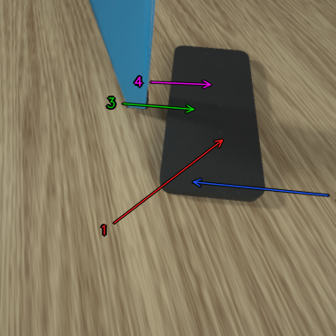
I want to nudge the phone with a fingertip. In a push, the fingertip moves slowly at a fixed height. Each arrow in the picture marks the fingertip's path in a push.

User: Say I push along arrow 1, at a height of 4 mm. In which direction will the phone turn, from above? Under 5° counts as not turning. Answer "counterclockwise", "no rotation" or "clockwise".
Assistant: counterclockwise
